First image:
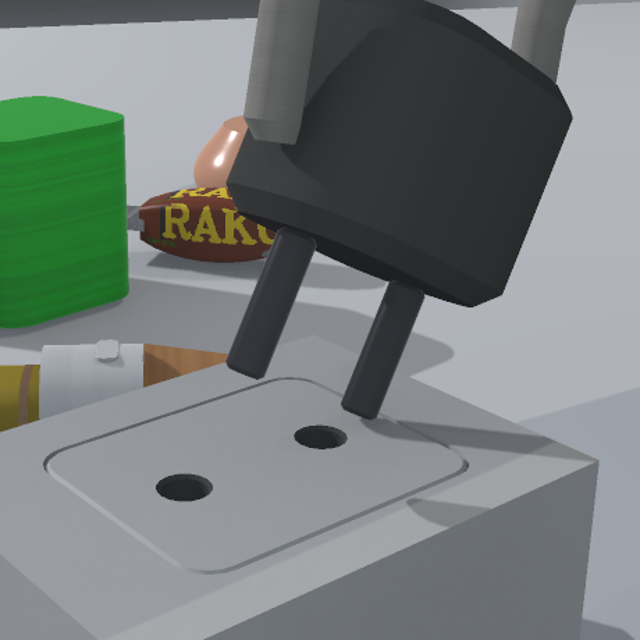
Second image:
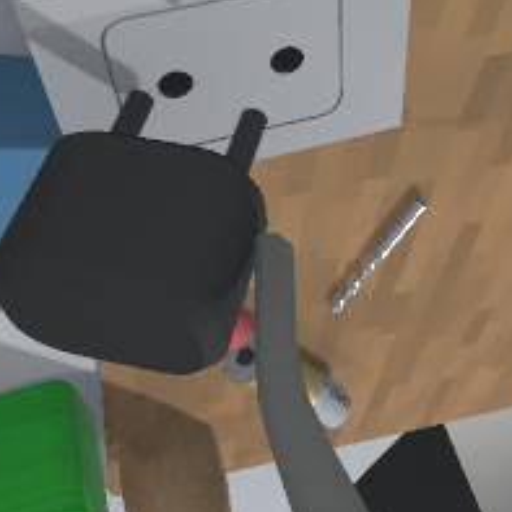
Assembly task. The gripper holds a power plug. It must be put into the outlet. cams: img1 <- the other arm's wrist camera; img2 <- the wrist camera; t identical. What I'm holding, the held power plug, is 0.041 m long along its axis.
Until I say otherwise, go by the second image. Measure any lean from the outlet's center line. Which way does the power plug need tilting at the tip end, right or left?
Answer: Left
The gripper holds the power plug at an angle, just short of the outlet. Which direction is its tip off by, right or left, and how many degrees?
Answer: Right, 30 degrees
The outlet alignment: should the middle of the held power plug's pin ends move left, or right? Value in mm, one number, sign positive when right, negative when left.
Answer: 6.9
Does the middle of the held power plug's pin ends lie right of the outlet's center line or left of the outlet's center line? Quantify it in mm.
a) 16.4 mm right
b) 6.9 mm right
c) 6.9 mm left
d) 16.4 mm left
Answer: c
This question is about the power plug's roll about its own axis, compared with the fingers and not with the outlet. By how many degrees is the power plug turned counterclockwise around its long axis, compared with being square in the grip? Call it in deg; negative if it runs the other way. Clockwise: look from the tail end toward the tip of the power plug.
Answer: -2
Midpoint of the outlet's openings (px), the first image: (255, 461)
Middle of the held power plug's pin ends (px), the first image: (302, 395)
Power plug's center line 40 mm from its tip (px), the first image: (438, 55)
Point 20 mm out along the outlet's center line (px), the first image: (256, 287)
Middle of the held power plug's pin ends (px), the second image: (198, 106)
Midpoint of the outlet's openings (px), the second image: (232, 72)
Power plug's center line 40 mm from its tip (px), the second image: (104, 321)
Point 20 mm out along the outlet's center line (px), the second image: (262, 157)
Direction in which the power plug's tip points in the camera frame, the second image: [0.22, -0.77, 0.59]
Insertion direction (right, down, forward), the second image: [-0.30, -0.73, 0.61]
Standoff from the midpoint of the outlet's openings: 5.7 mm
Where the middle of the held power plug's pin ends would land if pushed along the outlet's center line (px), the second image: (191, 83)
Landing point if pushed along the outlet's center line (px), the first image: (301, 442)
